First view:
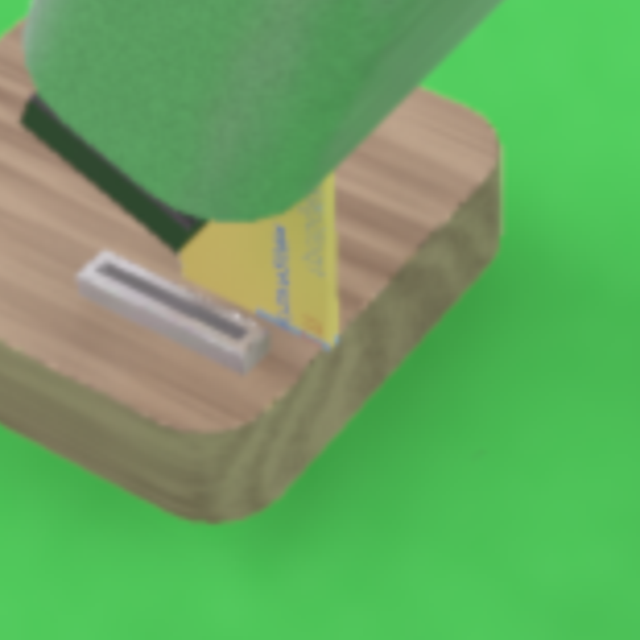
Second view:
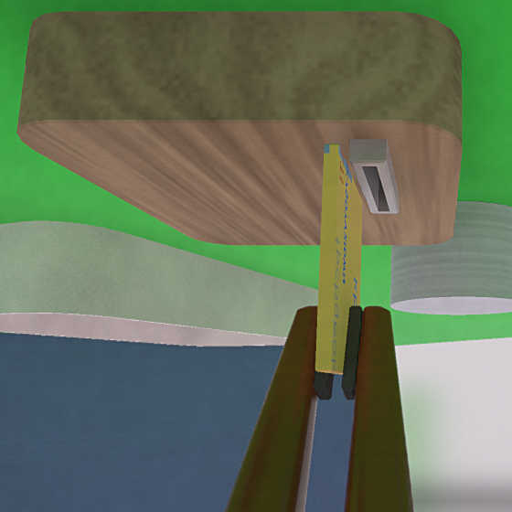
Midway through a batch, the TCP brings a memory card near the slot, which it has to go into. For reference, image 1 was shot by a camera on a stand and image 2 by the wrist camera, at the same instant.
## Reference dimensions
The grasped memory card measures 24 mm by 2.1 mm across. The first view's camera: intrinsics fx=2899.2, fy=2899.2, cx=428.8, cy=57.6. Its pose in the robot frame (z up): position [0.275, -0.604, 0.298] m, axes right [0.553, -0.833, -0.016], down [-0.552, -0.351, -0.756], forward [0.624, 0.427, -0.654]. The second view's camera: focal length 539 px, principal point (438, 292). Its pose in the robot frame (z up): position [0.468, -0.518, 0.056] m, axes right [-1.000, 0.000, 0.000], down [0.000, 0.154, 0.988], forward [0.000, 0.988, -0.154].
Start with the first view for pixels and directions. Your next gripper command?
Move the memory card 11 mm left and 5 mm away from the camera. Then slide it straight in.
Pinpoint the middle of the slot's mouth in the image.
(171, 300)
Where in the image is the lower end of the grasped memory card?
(259, 309)
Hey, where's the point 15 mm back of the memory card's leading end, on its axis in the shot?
(254, 228)
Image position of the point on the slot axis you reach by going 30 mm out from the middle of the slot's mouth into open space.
(154, 133)
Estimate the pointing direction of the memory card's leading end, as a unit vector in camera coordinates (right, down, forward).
[0.00, 0.75, 0.66]
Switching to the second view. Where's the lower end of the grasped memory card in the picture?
(346, 176)
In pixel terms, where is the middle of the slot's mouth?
(377, 191)
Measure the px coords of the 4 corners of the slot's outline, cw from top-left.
(361, 166), (376, 166), (390, 211), (378, 211)
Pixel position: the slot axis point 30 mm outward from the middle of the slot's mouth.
(374, 354)
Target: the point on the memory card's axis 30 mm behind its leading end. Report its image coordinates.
(340, 360)
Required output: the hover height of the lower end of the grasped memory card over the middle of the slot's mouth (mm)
1 mm
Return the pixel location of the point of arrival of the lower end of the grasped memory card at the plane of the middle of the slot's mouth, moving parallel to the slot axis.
(346, 167)
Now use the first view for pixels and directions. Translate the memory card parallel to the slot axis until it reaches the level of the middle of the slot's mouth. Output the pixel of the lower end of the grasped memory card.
(260, 317)
